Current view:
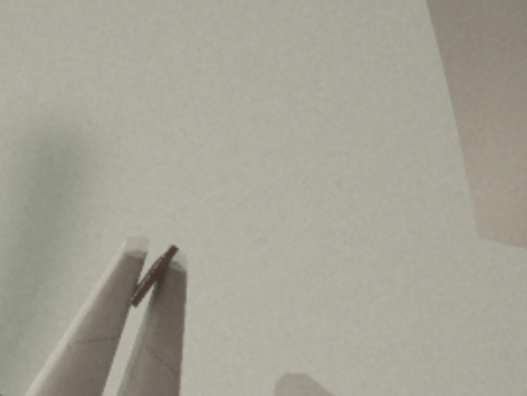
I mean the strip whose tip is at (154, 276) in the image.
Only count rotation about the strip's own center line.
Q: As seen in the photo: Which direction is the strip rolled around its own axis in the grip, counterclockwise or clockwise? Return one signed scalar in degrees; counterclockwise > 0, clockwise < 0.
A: -19
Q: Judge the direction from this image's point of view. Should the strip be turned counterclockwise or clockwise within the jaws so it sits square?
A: Counterclockwise
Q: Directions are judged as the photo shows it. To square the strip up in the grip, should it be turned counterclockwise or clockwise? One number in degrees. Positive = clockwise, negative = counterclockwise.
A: -19
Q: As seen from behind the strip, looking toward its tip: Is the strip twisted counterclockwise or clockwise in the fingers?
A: Counterclockwise
